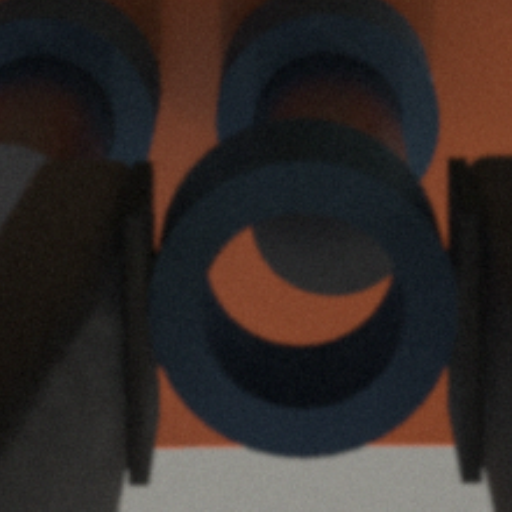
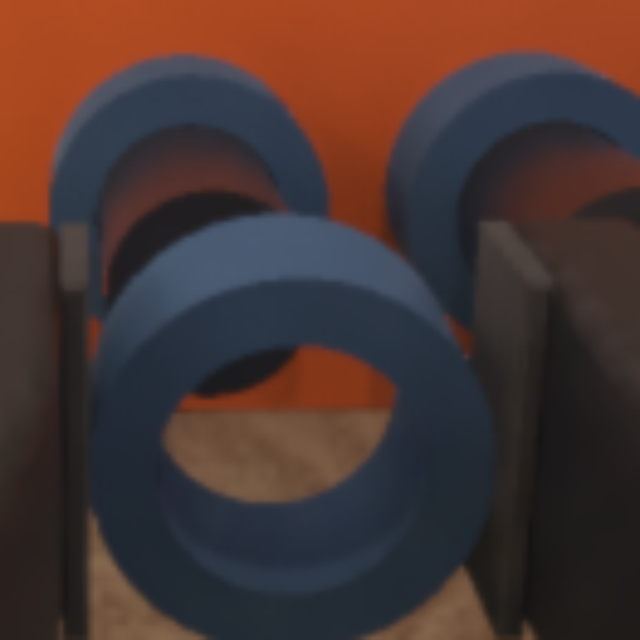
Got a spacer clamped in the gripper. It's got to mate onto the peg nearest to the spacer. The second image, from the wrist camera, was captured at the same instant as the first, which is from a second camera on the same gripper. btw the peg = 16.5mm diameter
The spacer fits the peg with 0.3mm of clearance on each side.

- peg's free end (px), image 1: x=333, y=219
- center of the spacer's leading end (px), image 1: x=300, y=254
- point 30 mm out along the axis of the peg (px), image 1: x=341, y=357
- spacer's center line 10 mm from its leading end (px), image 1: x=302, y=294
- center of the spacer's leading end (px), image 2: x=272, y=391
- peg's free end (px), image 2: x=210, y=295
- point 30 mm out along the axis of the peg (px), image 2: x=243, y=415
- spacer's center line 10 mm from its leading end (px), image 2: x=285, y=447
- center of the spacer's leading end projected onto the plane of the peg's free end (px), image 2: x=252, y=332
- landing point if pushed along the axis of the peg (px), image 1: x=299, y=191

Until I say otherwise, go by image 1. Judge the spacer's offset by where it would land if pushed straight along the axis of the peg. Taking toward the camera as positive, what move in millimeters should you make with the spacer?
-3.0 mm

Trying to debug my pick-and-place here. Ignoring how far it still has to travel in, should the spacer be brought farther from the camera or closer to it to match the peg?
Farther

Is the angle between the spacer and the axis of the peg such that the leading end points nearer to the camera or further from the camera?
further

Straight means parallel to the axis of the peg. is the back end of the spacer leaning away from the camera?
no
